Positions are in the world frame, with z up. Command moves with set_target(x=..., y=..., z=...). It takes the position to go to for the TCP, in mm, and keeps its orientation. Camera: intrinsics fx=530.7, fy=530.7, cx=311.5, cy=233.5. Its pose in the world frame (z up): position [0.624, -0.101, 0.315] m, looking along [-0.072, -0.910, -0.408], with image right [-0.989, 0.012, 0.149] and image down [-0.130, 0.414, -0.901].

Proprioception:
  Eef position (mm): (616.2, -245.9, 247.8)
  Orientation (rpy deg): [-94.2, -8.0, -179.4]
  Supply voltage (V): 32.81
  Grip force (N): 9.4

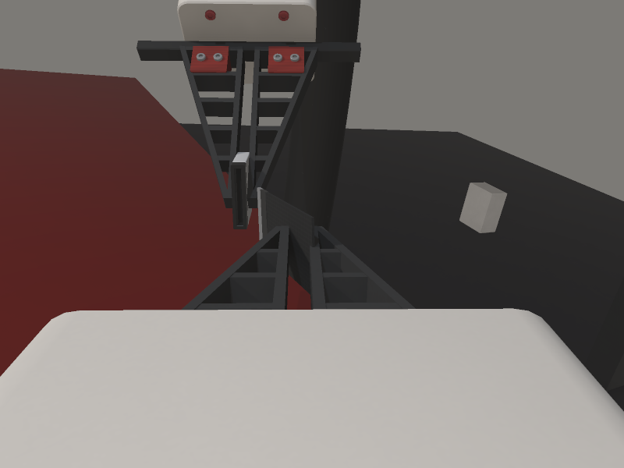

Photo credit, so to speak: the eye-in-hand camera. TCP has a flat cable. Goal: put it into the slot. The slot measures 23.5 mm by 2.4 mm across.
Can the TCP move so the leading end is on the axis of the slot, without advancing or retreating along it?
set_target(x=626.4, y=-245.8, z=246.0)
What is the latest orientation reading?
[-94.2, -8.0, -179.4]
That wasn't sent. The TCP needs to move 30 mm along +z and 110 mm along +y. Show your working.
Now at (616.2, -245.9, 247.8)
Move by (0.0, 110.0, 30.0)
x: 616.2 + 0.0 = 616.2
y: -245.9 + 110.0 = -135.9
z: 247.8 + 30.0 = 277.8
Answer: set_target(x=616.2, y=-135.9, z=277.8)
